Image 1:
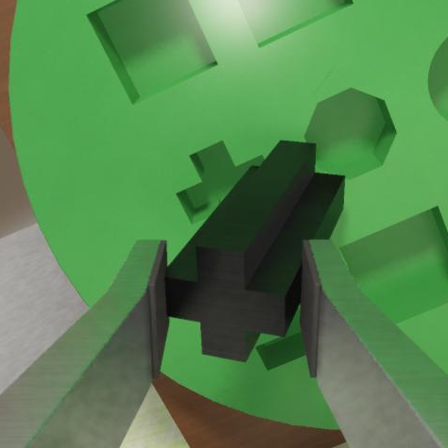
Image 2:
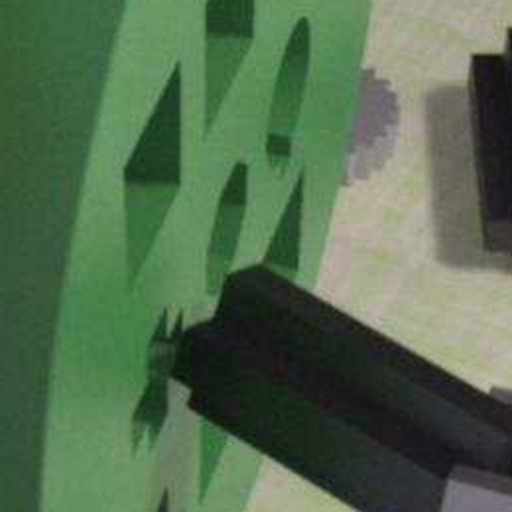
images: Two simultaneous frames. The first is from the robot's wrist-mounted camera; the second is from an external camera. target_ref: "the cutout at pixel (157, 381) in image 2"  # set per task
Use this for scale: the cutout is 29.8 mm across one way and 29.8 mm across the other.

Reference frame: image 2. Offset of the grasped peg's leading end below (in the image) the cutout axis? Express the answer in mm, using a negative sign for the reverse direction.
-11.2
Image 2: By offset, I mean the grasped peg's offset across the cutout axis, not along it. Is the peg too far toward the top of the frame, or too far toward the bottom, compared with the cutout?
Too far toward the top
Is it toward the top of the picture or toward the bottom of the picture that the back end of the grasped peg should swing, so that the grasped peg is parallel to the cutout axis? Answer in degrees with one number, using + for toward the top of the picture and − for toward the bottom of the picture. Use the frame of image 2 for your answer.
15.3
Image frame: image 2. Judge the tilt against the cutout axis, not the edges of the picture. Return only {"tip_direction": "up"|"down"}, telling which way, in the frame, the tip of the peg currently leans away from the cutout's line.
{"tip_direction": "up"}
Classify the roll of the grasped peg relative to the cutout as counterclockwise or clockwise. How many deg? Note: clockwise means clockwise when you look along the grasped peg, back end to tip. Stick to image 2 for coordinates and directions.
25.0 degrees clockwise
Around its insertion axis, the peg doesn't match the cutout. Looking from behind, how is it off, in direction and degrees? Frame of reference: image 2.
Clockwise by 25.0°
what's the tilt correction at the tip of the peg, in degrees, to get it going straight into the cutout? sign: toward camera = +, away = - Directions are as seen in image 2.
+14.2°
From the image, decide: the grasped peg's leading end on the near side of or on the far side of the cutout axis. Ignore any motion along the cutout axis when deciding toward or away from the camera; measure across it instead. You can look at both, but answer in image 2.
far side
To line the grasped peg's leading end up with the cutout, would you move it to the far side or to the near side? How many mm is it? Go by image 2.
18.7 mm to the near side
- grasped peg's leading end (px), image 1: [297, 186]
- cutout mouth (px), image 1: [226, 190]
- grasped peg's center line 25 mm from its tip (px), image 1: [274, 222]
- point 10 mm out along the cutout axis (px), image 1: [226, 199]
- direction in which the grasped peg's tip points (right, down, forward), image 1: [0.30, -0.46, 0.84]
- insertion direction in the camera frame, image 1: [-0.03, -0.35, 0.94]
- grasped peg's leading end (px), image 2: [221, 335]
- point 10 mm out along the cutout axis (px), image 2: [209, 394]
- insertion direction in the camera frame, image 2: [-0.95, -0.25, 0.16]
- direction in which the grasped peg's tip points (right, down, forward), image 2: [-0.79, -0.51, 0.35]
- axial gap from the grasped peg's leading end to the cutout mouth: 5.7 mm
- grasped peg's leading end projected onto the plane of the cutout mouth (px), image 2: [193, 328]
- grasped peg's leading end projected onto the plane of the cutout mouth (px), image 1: [295, 182]
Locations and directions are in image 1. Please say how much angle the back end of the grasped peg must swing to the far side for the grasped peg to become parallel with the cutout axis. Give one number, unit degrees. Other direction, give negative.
-6.1
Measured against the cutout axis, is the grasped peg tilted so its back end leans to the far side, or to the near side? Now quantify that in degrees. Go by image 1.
6.1 degrees to the far side
